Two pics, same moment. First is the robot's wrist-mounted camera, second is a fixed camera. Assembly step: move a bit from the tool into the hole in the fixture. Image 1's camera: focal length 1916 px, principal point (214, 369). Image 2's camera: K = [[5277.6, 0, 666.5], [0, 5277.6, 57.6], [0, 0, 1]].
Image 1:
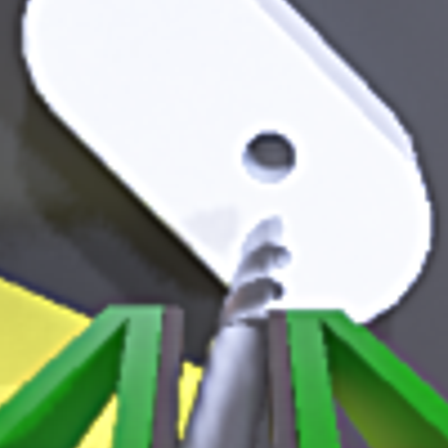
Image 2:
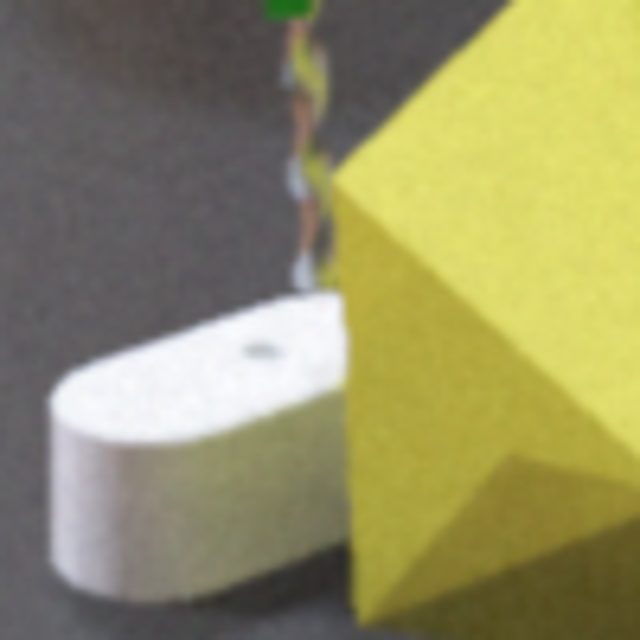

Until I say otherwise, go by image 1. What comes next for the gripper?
Swing the bit's rear end 3° right and 3° down in the image, pivoting on its leading end. Move the bit 0.0050 m up in the image. Then slide it straight in.
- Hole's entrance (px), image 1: (269, 159)
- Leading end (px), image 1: (270, 238)
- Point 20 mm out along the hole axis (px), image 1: (267, 224)
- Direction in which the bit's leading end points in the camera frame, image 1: [0.08, -0.29, 0.95]
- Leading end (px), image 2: (317, 288)
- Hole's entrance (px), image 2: (264, 350)
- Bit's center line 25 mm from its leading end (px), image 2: (303, 48)
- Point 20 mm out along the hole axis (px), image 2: (265, 156)
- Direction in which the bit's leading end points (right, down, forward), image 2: [0.02, 0.91, 0.40]
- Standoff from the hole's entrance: 0.0065 m
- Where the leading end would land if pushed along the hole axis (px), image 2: (316, 351)
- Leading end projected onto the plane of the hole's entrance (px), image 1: (270, 217)
